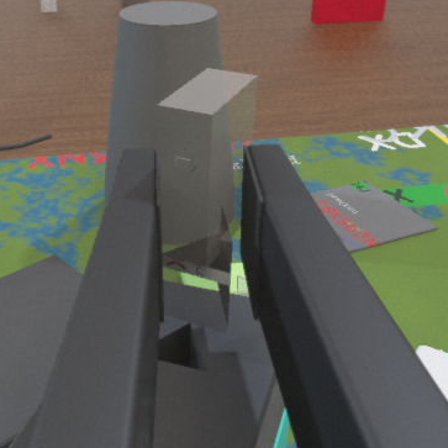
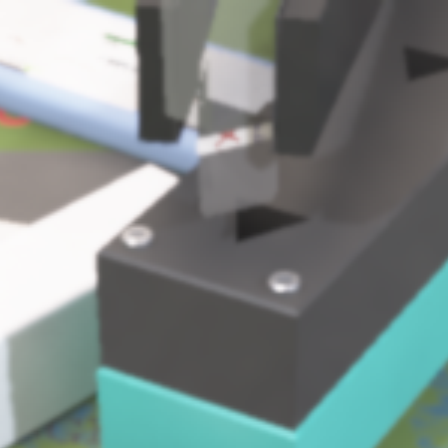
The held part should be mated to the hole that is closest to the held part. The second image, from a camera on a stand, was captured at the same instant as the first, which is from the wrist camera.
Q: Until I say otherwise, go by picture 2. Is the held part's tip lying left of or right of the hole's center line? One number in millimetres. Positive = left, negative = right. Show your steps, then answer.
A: Lower end at (229, 199), hole at (261, 219)
Gap along the axis ≈ 5.7 mm
Pushed straight in, it lands at (229, 228)
Its miss has a component of 32.3 px left
Scale that way ≈ 5.72 px/mm
Offset = 32.3 / 5.72 = 5.6 mm
Answer: 5.6
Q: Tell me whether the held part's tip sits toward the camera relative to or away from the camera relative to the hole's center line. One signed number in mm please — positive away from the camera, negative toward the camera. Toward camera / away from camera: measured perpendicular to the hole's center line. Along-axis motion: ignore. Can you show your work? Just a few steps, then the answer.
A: Picture 2: lower end at (229, 199), hole at (261, 219)
Picture 1: lower end at (201, 313), hole at (176, 348)
Let g be the gap along the axis, d the offset away from picture 2's camera, and s the offset to the right in picture 2
s ≈ -5.7 mm
In picture 2 it looks 3.3 mm out along the axis: 0.86 g + 0.51 d + 0.01 s = 3.3
In picture 1 it looks 7.0 mm out along the axis: 0.76 g - 0.64 d - 0.12 s = 7.0
Solving: g = 5.7 mm, d = -3.1 mm
Answer: -3.1
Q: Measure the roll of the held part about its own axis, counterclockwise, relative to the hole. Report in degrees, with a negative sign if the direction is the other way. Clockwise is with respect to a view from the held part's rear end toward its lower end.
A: -7
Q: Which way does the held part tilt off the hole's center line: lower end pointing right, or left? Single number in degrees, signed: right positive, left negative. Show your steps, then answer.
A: Lower end at (229, 199)
30 mm back along its center line: (226, 29)
If it were straight, that would be at (229, 30)
The difference has a component of 2.3 px left
At about 6.24 px/mm, that's 2.3 / 6.24 = 0.4 mm
Its rear end leans asin(0.4 / 30) = 1° that way, so its lower end points right
Answer: 1
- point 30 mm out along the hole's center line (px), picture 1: (176, 220)
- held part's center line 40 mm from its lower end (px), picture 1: (208, 131)
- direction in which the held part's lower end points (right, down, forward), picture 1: [0.01, 0.87, 0.49]
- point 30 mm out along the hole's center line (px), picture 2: (263, 55)
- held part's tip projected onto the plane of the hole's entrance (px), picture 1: (200, 335)
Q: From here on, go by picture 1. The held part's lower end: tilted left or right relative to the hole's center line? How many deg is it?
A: left, 1 degree
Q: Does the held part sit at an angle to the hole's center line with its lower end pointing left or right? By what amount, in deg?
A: left, 1 degree
